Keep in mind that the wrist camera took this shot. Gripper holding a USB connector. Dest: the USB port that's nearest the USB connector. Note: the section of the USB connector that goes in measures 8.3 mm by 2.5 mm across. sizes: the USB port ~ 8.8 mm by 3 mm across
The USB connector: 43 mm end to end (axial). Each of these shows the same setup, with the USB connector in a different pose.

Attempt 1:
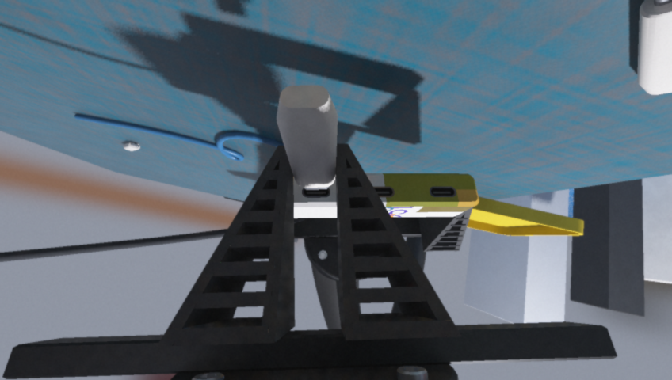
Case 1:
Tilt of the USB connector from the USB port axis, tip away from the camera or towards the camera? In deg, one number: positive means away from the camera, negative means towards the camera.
-1.4
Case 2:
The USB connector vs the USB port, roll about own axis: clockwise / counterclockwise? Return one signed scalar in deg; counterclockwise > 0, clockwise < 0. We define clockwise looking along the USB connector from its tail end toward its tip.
0.0
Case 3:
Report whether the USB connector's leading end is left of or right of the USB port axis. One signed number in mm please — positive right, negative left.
-0.1
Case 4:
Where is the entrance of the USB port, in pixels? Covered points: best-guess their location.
(316, 192)

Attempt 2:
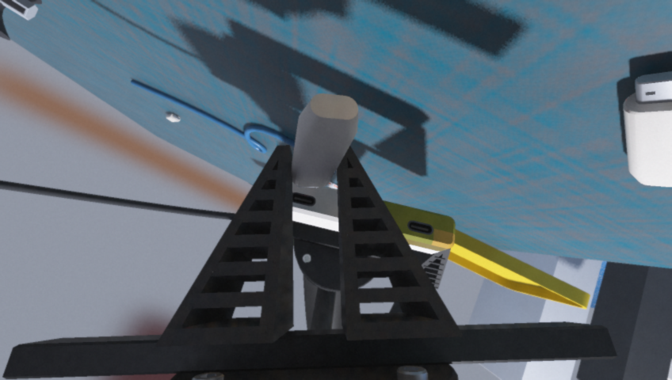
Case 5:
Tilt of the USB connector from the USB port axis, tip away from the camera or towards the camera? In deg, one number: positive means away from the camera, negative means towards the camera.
2.3
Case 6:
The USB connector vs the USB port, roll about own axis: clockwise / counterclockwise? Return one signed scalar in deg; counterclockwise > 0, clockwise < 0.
14.4
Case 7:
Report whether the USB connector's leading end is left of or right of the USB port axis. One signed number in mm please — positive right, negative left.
1.9
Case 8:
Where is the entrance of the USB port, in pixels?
(302, 199)

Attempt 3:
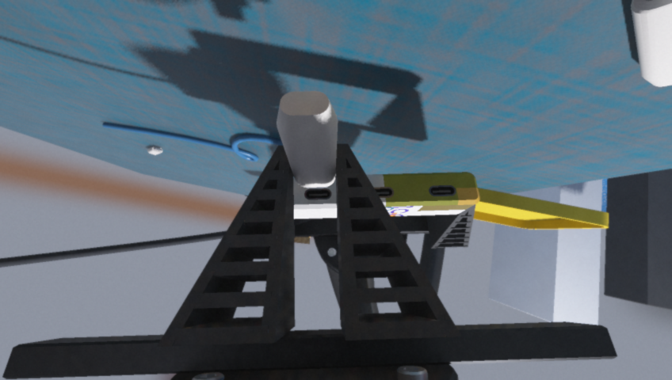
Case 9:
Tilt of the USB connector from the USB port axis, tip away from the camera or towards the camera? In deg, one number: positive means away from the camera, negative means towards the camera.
-0.1
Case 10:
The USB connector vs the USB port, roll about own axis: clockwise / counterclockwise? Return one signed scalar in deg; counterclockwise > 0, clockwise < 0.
0.0
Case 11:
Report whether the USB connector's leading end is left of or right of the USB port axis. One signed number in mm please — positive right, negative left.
-0.1
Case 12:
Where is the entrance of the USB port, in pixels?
(318, 194)

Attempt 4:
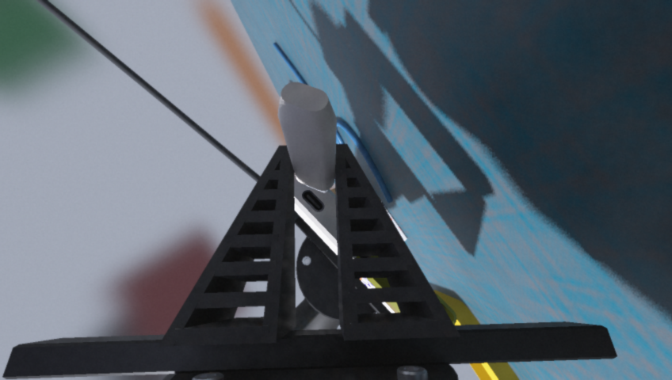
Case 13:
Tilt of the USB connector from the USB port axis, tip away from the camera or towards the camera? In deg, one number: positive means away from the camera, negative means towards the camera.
-0.1
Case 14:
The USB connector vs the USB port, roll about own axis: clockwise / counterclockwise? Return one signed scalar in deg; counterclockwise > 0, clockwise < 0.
23.0
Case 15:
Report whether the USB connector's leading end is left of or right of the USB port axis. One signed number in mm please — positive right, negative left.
1.8
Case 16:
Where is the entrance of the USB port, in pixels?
(313, 200)

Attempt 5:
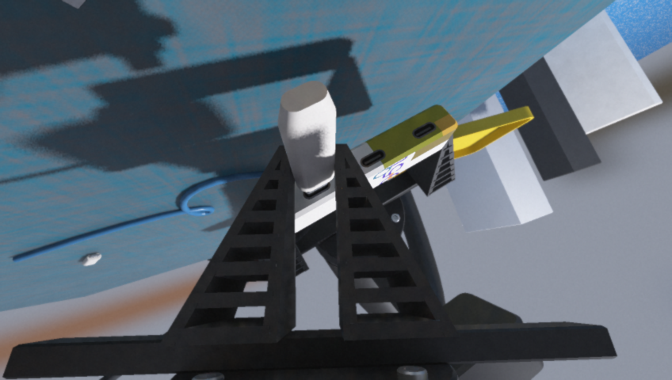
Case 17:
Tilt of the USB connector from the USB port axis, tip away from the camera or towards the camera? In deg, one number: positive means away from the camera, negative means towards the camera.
-0.1
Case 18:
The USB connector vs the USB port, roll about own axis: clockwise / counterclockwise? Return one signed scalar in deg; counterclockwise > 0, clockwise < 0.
0.0
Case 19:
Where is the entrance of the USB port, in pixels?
(316, 189)

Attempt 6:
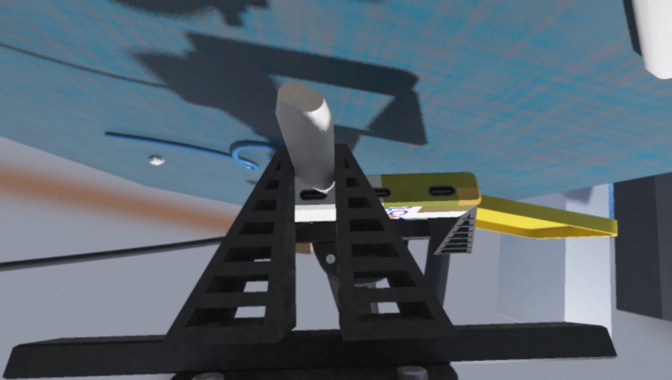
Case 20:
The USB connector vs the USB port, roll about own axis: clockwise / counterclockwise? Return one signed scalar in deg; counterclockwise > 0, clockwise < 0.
-31.3
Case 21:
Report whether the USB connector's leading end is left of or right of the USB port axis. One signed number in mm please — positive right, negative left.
1.8
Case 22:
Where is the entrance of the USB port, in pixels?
(313, 194)

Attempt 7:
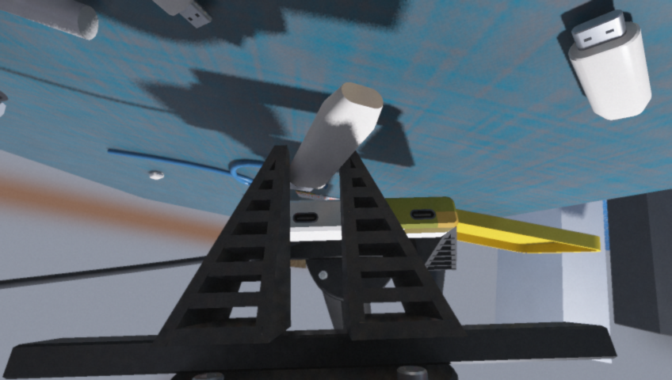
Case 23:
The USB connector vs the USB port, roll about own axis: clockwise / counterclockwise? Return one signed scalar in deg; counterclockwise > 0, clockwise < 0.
0.0
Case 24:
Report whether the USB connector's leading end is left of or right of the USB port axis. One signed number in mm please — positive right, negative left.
0.9
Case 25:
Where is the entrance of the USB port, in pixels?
(305, 217)
